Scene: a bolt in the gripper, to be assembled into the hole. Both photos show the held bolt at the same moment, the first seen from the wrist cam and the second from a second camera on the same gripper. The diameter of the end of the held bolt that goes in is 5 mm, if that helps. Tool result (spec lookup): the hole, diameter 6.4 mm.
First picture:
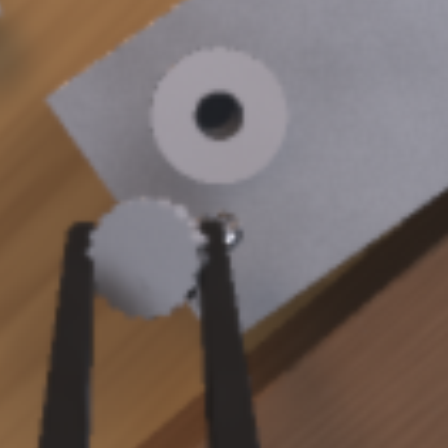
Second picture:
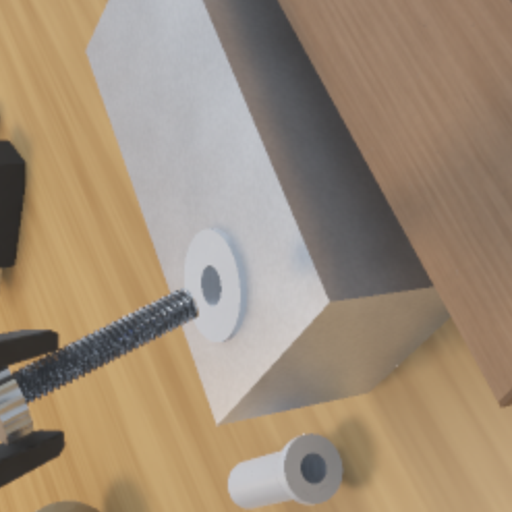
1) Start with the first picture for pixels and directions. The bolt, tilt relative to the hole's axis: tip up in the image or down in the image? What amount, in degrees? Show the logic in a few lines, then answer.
Tip at (223, 231)
30 mm back along its center line: (142, 259)
If it were straight, that would be at (242, 281)
The difference has a component of 19.5 px up in the image
At about 10.1 px/mm, that's 19.5 / 10.1 = 1.9 mm
Its rear end leans asin(1.9 / 30) = 4° that way, so its tip points down in the image
Answer: down, 4°
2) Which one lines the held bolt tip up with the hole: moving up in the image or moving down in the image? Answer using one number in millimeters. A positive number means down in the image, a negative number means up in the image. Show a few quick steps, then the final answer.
Tip at (223, 231), hole at (219, 115)
Gap along the axis ≈ 10.7 mm
Pushed straight in, it lands at (218, 218)
Its miss has a component of 102.3 px down in the image
Scale that way ≈ 7.71 px/mm
Offset = 102.3 / 7.71 = 13.3 mm
Answer: -13.3
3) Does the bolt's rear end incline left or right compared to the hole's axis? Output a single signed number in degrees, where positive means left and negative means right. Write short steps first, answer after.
Tip at (223, 231)
30 mm back along its center line: (142, 259)
If it were straight, that would be at (242, 281)
The difference has a component of 99.1 px left
At about 10.05 px/mm, that's 99.1 / 10.05 = 9.9 mm
Its rear end leans asin(9.9 / 30) = 19° that way, so its tip points right
Answer: 19
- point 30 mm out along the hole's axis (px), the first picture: (235, 137)
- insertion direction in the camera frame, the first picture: [-0.01, 0.02, 1.00]
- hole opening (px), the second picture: (211, 285)
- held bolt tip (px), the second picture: (190, 302)
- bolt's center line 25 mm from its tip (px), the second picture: (24, 386)
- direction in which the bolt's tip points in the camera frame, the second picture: [0.77, -0.38, 0.51]
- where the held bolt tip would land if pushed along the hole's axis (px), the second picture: (255, 293)
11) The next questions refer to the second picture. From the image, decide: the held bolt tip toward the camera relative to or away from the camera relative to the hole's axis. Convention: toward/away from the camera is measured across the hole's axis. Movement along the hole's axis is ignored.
toward
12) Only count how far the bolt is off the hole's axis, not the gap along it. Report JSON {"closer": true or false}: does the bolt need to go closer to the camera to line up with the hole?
{"closer": false}
